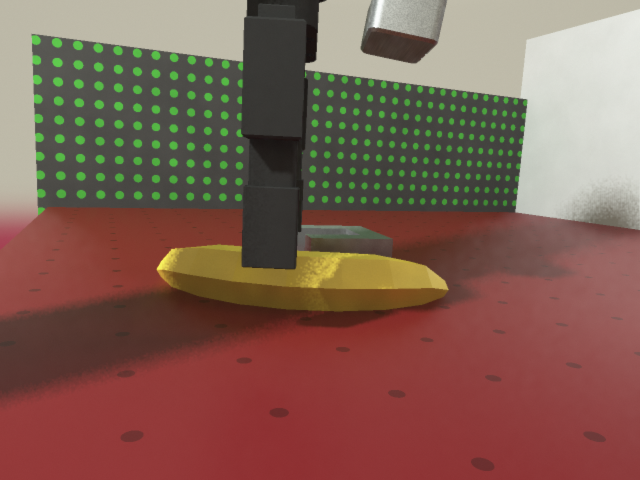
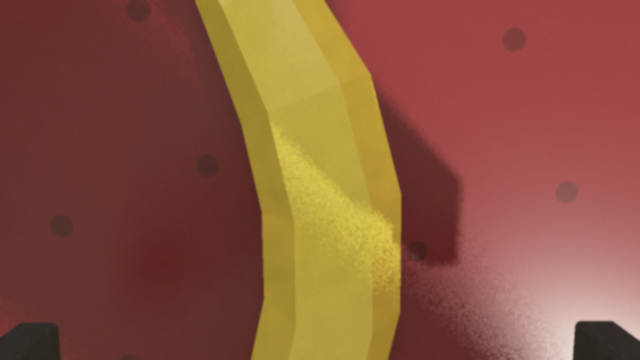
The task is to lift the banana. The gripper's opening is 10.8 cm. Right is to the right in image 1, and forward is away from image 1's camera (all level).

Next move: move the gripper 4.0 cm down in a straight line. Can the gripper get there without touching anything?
No.
